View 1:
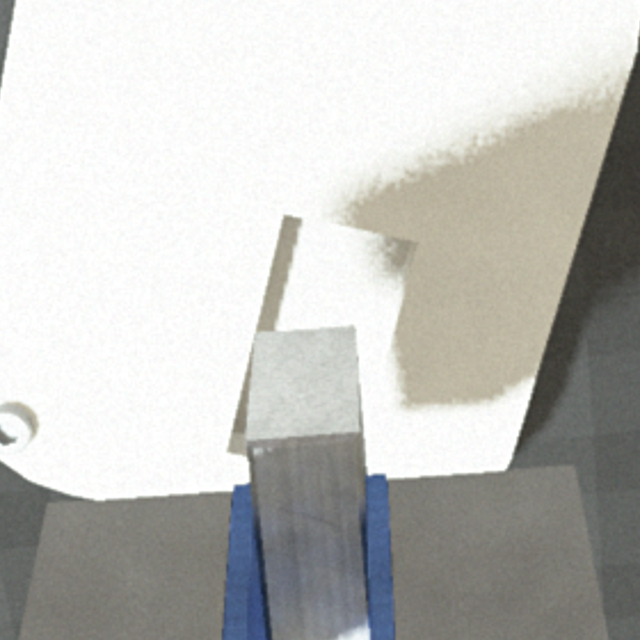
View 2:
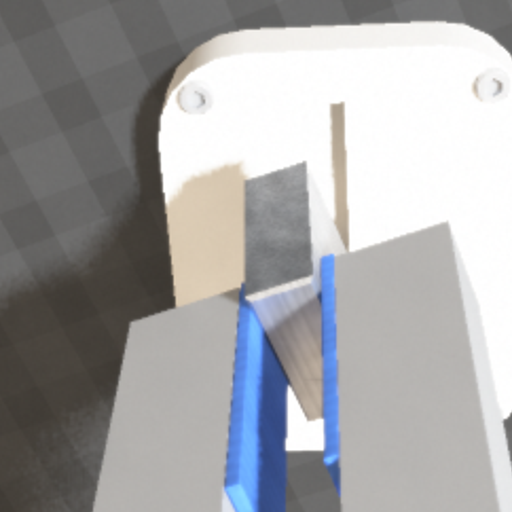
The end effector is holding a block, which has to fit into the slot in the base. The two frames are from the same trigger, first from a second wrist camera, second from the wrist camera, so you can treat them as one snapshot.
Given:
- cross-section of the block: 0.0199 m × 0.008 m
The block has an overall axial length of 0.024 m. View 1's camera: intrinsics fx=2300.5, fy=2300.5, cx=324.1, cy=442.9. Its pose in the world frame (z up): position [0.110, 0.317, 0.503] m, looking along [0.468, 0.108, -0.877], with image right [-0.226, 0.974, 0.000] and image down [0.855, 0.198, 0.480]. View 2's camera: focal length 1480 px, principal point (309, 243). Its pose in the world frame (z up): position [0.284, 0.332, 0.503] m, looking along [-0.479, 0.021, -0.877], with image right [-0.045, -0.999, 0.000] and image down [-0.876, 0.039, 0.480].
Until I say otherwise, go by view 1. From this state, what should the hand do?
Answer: Tilt the block's back end 7.1 degrees away from the camera, pivoting on its leading end. Roll it 17.8 degrees clockwise, as seen from its back end. Then guide it straight in.
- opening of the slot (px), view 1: (319, 350)
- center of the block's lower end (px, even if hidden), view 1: (315, 442)
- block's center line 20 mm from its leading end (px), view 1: (314, 543)
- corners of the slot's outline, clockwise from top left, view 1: (283, 213), (418, 242), (353, 478), (225, 453)
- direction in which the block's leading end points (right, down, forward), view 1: [0.00, -0.37, 0.93]
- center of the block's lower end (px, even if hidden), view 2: (303, 230)
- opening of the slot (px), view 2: (304, 184)
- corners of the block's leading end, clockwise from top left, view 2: (250, 179), (303, 162), (354, 277), (304, 293)
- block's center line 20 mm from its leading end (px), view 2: (309, 330)
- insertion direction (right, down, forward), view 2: [0.00, -0.48, 0.88]
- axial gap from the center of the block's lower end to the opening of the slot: 15 mm
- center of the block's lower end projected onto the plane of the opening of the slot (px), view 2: (304, 177)
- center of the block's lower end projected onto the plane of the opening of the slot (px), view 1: (316, 360)
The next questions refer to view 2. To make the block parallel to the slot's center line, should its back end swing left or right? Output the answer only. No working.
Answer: left
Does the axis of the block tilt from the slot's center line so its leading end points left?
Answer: yes
